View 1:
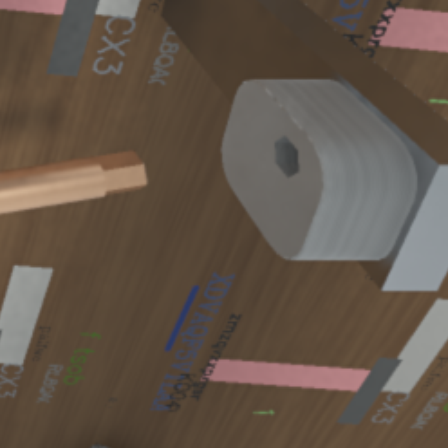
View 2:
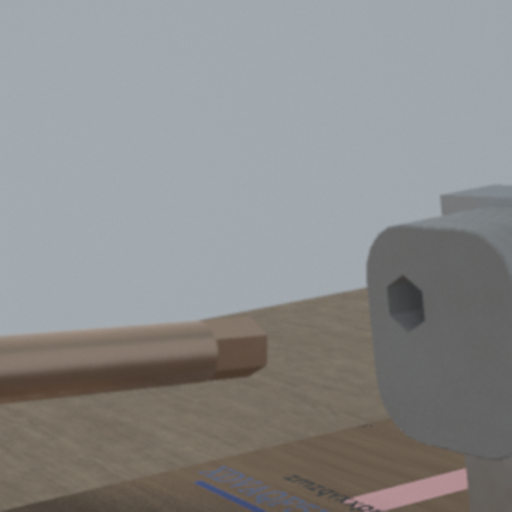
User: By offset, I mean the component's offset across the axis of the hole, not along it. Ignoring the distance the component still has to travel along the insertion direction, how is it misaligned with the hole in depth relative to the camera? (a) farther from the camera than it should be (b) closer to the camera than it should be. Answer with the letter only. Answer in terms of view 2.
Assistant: b
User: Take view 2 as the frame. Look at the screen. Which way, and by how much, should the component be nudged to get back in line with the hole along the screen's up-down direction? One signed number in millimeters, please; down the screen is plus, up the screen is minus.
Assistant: -1 mm
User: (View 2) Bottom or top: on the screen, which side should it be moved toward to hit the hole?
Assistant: top
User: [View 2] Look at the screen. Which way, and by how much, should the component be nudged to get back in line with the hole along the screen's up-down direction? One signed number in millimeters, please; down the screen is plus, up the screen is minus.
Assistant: -1 mm
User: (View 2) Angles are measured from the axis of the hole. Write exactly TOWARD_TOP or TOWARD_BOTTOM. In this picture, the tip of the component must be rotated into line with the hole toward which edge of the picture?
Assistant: TOWARD_TOP
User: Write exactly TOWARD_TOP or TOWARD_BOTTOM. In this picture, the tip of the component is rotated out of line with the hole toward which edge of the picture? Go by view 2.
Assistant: TOWARD_BOTTOM
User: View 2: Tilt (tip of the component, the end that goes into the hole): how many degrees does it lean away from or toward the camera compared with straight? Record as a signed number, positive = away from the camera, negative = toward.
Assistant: 6°
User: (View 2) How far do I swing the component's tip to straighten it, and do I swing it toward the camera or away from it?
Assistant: 6°, toward the camera
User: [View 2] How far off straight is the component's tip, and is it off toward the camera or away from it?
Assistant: 6°, away from the camera
